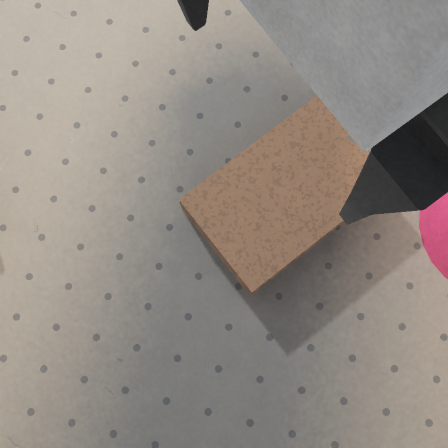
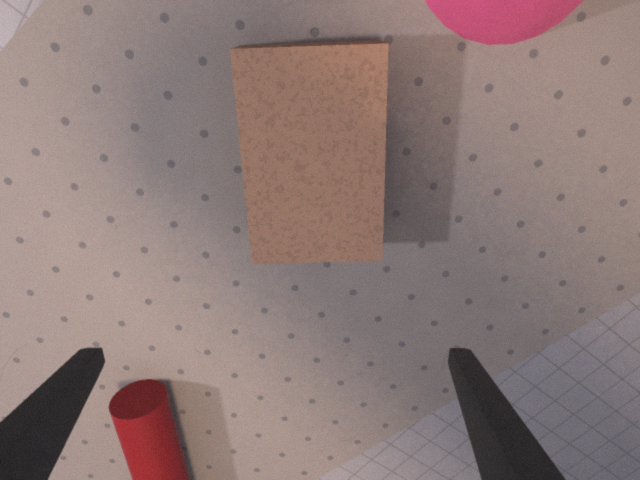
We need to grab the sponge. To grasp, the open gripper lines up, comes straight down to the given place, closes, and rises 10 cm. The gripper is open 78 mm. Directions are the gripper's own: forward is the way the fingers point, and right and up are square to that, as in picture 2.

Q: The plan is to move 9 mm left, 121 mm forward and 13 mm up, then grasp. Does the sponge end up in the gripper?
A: No.
